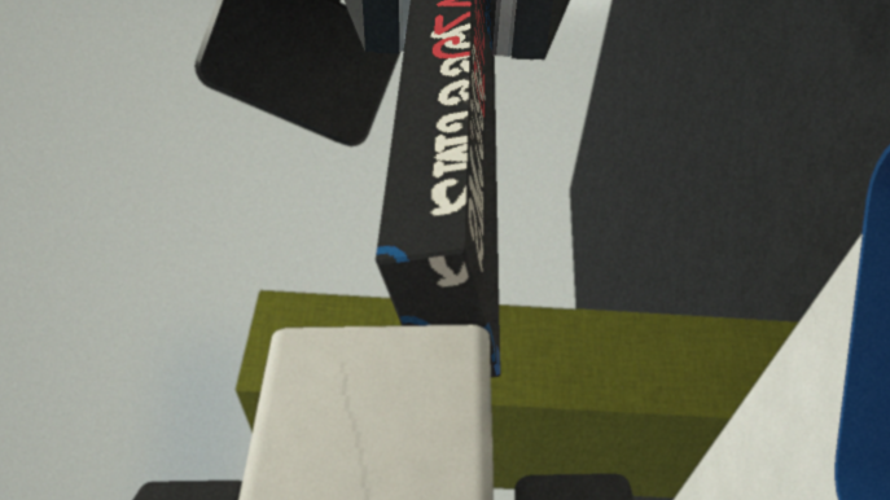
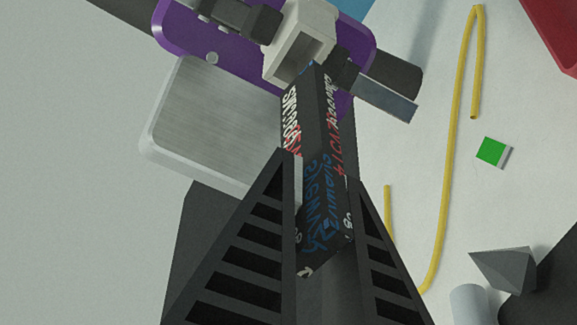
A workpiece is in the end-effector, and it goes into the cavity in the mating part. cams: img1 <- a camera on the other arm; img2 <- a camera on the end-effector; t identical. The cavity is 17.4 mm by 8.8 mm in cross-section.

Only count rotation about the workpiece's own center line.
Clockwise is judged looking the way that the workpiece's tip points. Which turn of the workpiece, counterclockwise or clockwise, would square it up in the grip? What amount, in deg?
14° counterclockwise

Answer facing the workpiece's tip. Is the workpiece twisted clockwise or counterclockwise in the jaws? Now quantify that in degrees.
14° counterclockwise
